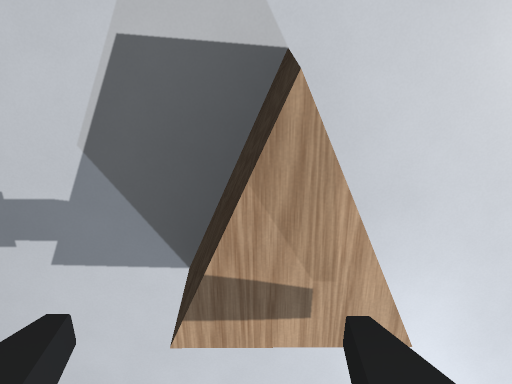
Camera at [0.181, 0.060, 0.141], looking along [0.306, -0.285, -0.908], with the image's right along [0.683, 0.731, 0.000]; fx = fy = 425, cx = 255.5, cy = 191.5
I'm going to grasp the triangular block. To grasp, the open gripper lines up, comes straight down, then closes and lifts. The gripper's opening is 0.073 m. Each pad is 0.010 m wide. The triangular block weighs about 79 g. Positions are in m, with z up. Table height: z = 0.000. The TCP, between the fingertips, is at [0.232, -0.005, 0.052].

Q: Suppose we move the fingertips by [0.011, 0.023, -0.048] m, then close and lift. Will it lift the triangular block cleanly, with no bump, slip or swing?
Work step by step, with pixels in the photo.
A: Open fingertips: [187, 218] and [386, 219]
Their height above the table: 0.004 m
Way in: clear.
The fingers overlap it by 0.038 m from their tips.
Width at the pads: 0.059 m
Once gripped, the pads press on it about 25° from head-on.
Weight: about 79 g
Center of mass: [288, 234], 0.004 m horizontally from the middle of where it's gripped
The pads can hold that.
Answer: Yes

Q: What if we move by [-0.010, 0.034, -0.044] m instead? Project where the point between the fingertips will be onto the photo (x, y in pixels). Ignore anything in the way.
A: [272, 164]

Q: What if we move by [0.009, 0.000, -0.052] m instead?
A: [238, 246]

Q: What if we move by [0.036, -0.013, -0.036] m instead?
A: [263, 333]
